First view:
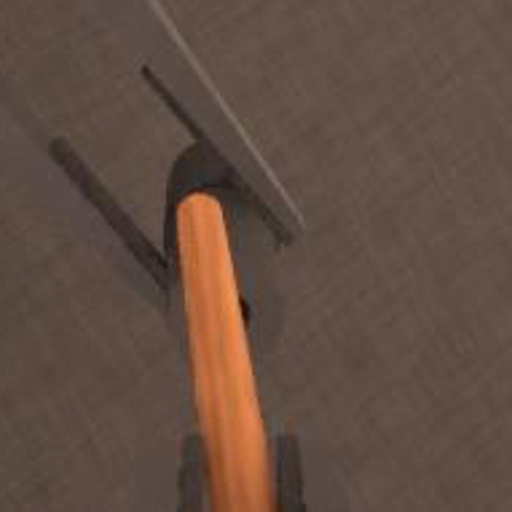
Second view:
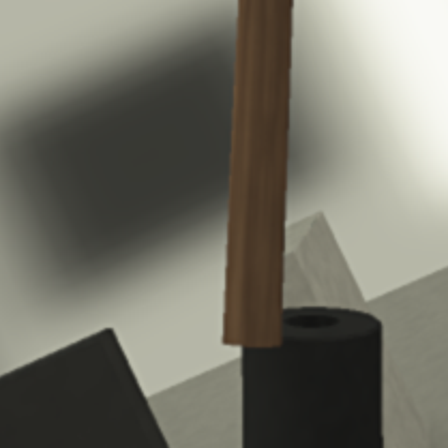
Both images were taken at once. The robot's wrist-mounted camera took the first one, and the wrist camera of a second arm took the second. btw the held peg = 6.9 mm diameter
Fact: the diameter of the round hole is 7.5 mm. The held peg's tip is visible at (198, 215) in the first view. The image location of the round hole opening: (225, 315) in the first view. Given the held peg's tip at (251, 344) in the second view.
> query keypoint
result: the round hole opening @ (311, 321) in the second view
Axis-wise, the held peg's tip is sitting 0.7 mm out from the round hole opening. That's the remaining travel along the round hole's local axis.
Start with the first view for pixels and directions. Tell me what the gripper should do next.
Tilt the held peg's rear end 4° to the left and 8° toward the viewer, pivoting on its tip. Move the held peg 3.8 mm to the right and 16.0 mm away from the viewer. Then slide it straight in.
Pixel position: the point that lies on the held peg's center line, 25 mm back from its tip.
(212, 304)
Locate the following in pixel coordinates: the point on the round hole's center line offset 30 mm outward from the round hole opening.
(230, 411)
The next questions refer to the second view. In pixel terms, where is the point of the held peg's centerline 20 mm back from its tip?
(258, 172)
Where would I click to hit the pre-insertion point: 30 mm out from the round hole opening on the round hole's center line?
(310, 93)
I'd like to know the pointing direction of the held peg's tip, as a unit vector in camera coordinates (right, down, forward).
[-0.03, 0.98, -0.21]
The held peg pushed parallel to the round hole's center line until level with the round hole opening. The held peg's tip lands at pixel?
(251, 350)
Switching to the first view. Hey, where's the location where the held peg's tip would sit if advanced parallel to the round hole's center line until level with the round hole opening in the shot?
(198, 213)
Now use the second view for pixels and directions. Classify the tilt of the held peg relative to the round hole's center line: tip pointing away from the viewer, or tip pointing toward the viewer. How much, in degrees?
9° toward
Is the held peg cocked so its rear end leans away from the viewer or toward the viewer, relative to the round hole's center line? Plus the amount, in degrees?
9° away
